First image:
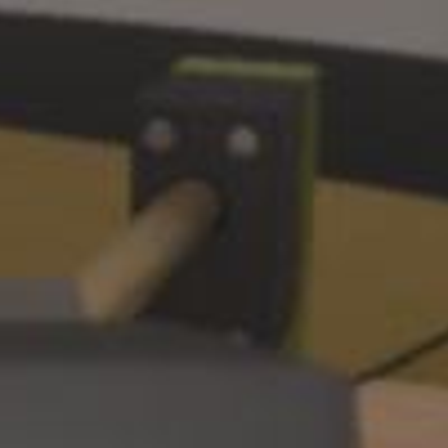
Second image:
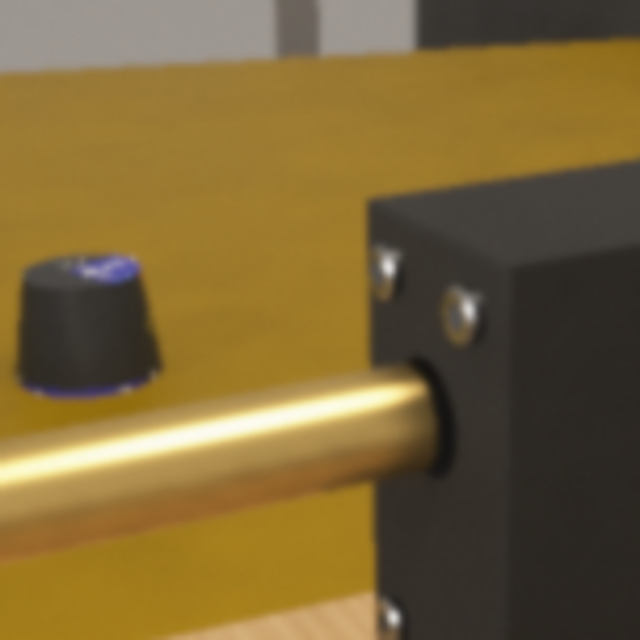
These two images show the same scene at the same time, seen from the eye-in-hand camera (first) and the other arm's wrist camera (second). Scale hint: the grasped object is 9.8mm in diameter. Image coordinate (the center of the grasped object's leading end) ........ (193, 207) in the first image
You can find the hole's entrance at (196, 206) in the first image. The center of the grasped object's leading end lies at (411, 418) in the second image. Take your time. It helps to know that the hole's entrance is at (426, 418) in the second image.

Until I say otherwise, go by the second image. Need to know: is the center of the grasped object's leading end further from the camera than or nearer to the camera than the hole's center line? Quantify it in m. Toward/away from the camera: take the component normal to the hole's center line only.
0.000 m
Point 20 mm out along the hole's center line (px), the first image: (167, 237)
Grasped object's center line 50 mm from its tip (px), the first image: (105, 295)
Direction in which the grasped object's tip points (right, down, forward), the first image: [0.40, -0.37, 0.84]
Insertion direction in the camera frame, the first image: [0.38, -0.37, 0.85]
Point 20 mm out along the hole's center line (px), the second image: (219, 461)
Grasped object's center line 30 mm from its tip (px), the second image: (86, 485)
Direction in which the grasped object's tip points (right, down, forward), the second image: [0.91, -0.18, 0.36]
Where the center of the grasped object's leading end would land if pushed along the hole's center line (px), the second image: (425, 415)
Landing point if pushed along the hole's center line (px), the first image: (194, 205)

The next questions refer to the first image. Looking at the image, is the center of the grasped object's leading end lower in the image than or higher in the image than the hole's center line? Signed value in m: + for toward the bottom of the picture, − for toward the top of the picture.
0.000
